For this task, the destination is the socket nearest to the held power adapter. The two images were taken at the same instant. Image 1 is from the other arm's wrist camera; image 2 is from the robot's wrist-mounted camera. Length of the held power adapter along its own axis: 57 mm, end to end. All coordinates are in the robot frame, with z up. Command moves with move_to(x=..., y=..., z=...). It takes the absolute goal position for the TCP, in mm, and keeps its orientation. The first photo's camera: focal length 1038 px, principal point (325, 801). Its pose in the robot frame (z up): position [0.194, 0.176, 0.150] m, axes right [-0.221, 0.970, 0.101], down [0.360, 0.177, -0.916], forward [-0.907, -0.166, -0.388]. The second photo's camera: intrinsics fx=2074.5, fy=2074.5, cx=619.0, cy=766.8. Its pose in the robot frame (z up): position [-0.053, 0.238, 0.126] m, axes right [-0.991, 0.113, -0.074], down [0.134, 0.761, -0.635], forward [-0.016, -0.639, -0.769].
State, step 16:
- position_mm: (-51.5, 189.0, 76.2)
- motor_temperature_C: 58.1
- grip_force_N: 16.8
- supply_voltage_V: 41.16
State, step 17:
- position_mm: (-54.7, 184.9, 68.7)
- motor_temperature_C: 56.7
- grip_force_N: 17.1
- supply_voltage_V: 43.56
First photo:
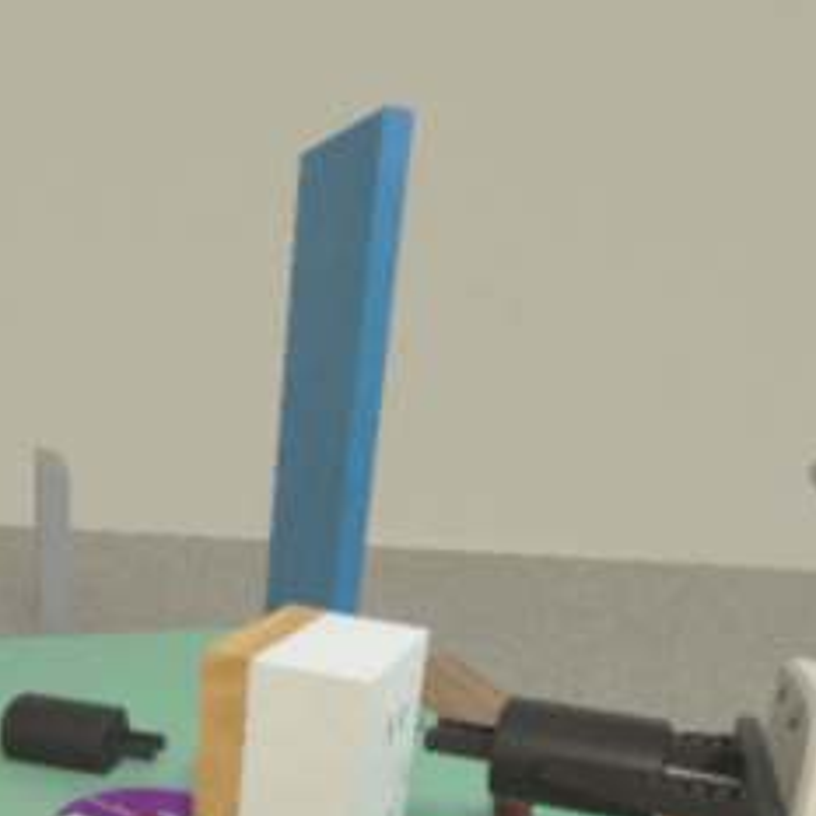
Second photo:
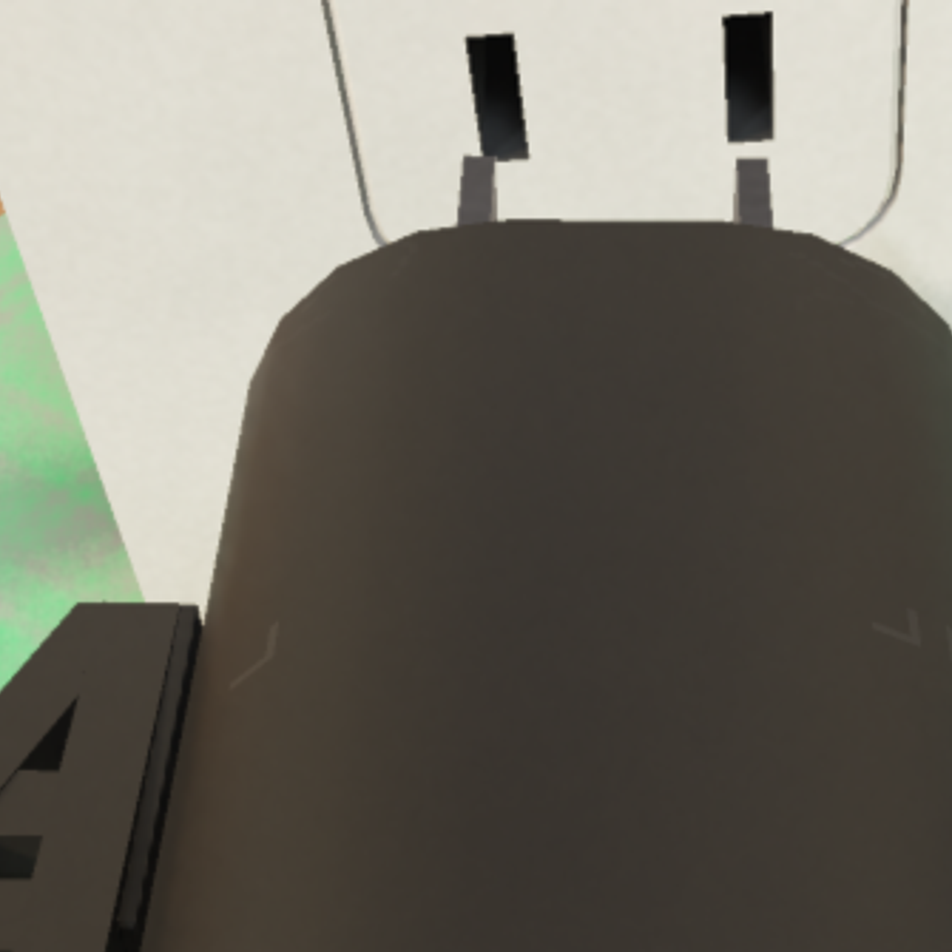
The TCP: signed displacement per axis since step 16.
(-3.2, -4.1, -7.5)
